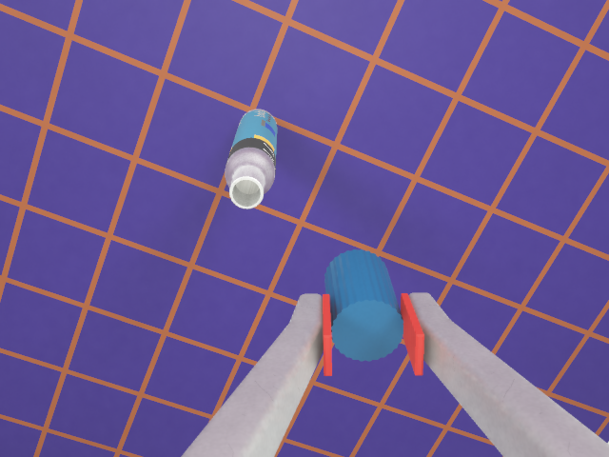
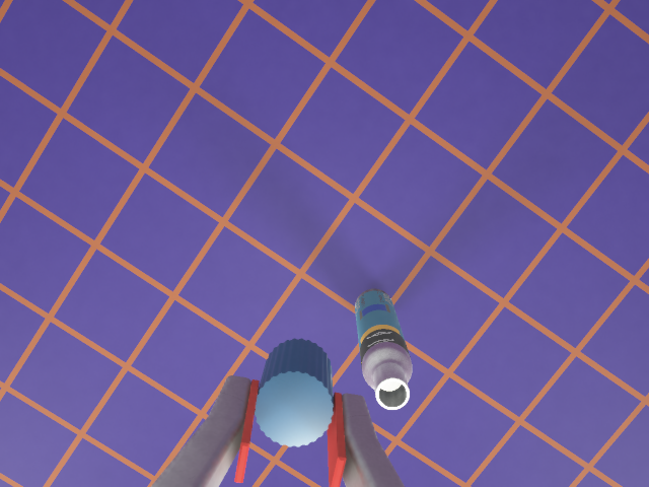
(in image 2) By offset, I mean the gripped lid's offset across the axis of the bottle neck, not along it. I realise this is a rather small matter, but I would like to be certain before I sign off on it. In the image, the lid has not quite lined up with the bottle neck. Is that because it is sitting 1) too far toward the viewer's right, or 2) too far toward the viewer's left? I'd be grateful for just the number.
2
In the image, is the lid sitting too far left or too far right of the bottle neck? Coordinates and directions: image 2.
Left
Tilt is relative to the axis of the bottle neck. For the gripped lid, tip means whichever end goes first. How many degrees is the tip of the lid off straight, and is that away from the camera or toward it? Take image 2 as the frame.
3°, away from the camera
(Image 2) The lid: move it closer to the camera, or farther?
Farther
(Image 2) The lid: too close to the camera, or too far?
Too close
